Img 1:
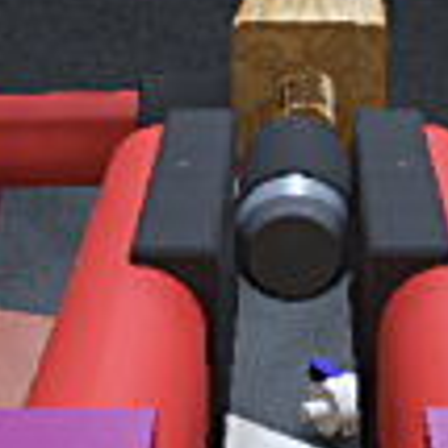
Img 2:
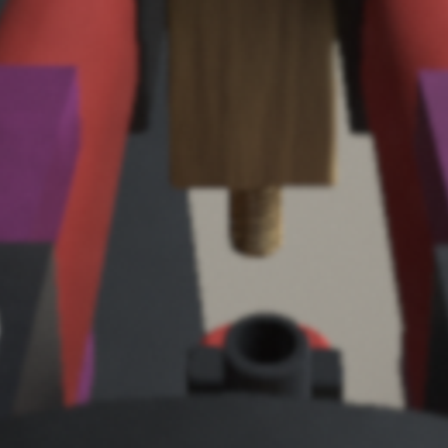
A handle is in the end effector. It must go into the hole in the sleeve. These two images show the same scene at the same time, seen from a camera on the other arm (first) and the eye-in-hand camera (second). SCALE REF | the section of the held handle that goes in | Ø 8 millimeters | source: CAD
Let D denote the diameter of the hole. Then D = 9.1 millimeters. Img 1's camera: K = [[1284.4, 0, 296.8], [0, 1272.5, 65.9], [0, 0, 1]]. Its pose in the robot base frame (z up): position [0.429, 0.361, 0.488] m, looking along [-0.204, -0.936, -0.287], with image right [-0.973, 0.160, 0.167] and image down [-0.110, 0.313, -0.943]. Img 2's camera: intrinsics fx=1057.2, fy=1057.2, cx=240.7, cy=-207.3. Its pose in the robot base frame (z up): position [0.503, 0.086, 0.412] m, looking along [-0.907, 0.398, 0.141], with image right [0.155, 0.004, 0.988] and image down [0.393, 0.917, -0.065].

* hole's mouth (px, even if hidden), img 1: (293, 164)
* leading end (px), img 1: (305, 131)
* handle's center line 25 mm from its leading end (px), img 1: (310, 74)
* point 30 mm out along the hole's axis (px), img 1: (294, 82)
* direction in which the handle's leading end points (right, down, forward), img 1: [-0.04, 0.30, -0.95]
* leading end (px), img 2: (255, 242)
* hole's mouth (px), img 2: (266, 341)
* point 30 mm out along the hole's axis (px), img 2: (268, 157)
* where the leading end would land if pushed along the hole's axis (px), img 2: (254, 333)
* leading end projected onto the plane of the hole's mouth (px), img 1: (306, 177)
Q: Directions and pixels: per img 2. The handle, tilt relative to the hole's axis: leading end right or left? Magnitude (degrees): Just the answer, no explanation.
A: 1.4° right
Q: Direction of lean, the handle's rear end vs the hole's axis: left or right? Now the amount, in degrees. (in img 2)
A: 1.4° left
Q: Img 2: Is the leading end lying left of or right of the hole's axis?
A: left
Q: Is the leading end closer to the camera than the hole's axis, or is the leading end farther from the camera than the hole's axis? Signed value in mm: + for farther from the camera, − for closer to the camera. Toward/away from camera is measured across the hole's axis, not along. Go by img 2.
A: 2
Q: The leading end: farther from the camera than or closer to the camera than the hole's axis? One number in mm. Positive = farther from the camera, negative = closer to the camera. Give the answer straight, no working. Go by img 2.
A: 2
